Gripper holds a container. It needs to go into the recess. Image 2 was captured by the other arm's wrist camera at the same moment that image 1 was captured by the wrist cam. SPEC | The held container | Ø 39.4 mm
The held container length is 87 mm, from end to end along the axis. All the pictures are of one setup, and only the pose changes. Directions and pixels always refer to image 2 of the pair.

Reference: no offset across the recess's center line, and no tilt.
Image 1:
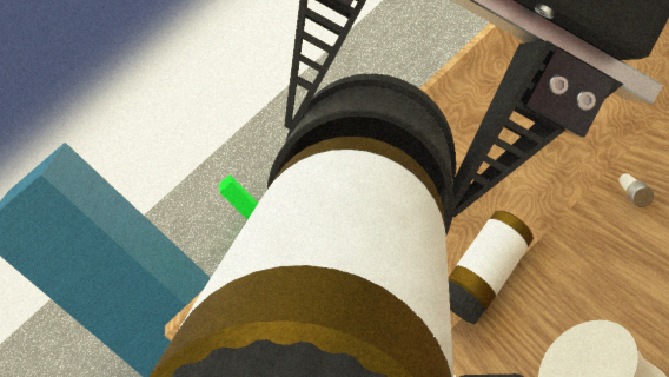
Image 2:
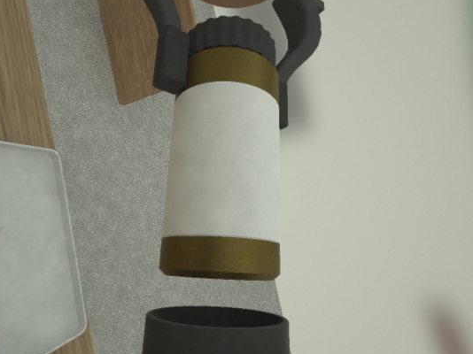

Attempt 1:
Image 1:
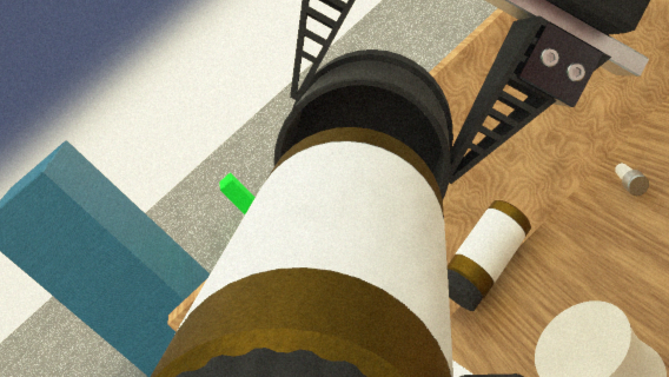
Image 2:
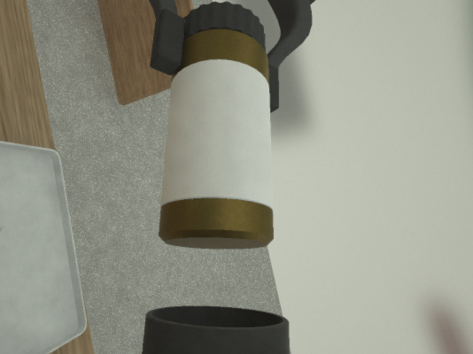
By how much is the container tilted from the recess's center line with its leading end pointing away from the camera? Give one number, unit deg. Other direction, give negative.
-2
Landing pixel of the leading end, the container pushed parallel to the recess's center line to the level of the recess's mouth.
[212, 313]

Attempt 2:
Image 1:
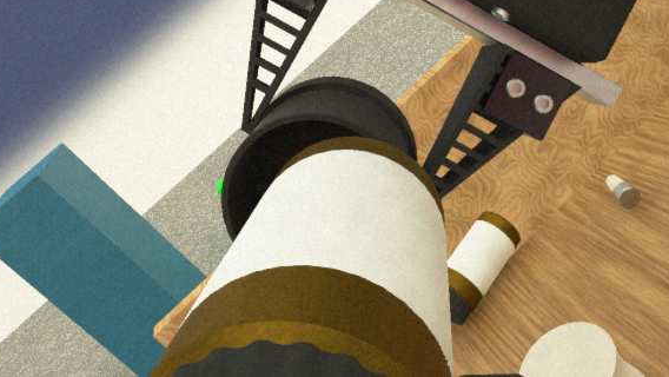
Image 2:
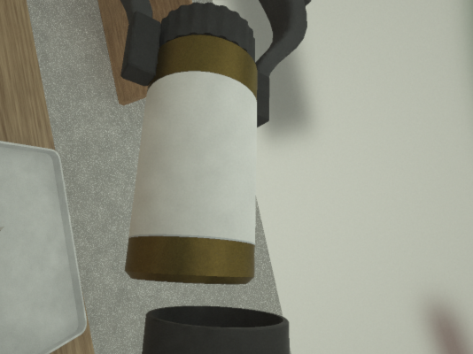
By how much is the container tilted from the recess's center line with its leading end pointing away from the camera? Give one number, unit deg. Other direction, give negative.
0
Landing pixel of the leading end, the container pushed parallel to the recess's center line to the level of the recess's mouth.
[187, 316]

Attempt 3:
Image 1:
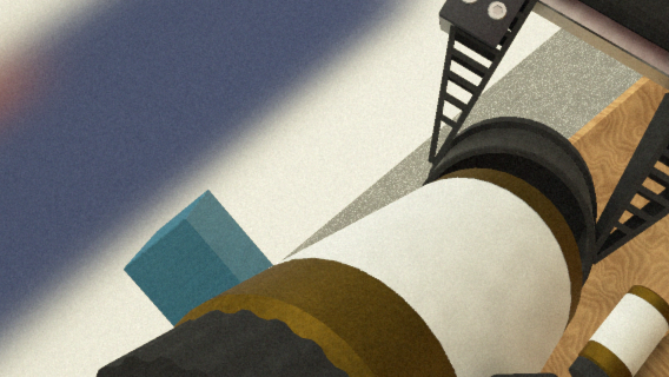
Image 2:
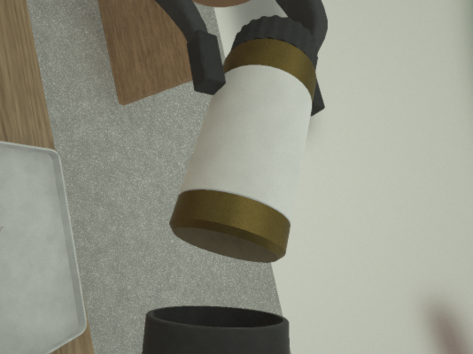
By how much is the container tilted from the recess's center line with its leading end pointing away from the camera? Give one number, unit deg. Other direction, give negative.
-7
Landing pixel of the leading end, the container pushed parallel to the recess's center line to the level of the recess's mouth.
[221, 315]
